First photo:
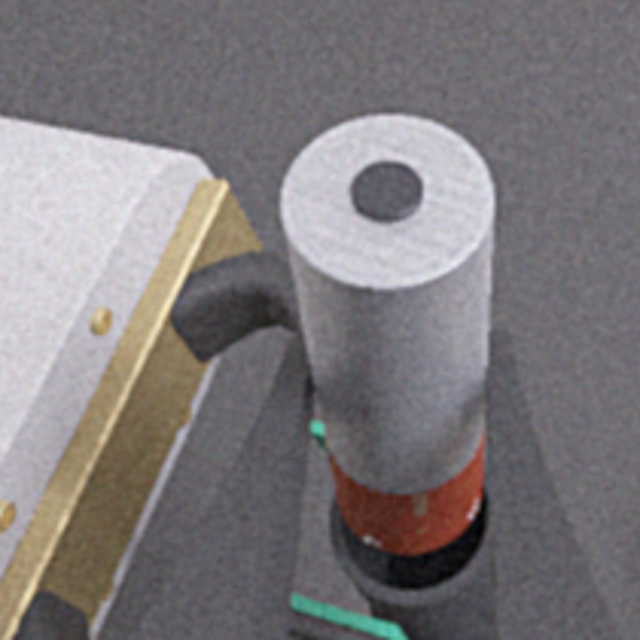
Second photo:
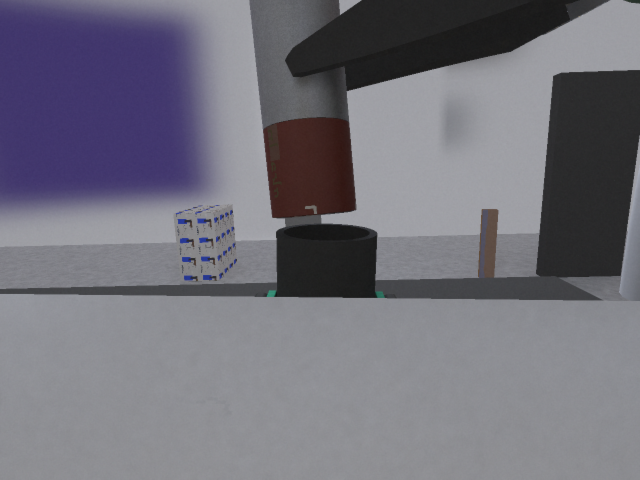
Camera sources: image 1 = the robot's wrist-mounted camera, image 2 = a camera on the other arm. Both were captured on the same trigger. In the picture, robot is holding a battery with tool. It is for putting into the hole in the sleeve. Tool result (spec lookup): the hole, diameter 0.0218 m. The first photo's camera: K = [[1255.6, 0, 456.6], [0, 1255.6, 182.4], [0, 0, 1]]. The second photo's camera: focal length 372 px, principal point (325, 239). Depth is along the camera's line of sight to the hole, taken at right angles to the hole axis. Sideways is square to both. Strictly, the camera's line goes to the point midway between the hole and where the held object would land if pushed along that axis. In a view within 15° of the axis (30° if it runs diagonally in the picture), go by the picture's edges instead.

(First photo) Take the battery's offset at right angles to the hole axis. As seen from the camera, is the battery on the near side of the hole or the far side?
far
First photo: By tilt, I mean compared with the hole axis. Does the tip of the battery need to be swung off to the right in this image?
Yes.
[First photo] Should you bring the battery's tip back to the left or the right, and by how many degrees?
The right, 9°
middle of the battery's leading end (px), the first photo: (408, 482)
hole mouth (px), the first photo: (414, 515)
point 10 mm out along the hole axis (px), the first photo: (402, 492)
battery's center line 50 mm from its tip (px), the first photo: (395, 300)
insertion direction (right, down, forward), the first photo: [0.14, 0.54, 0.83]
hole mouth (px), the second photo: (326, 231)
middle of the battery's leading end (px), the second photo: (314, 214)
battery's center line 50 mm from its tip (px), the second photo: (294, 3)
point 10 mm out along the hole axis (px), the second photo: (327, 192)
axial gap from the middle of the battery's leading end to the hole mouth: 4.4 mm
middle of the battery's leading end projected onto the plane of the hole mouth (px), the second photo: (314, 232)
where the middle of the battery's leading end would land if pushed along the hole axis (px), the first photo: (414, 493)
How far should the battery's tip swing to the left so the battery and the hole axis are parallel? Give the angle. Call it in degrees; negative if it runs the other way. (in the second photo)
6
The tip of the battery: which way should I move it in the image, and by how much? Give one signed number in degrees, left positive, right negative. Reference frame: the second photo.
6°
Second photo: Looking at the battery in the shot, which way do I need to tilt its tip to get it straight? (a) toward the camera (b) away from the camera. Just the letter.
b
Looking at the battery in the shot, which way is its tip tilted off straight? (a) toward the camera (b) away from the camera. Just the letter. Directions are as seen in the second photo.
a
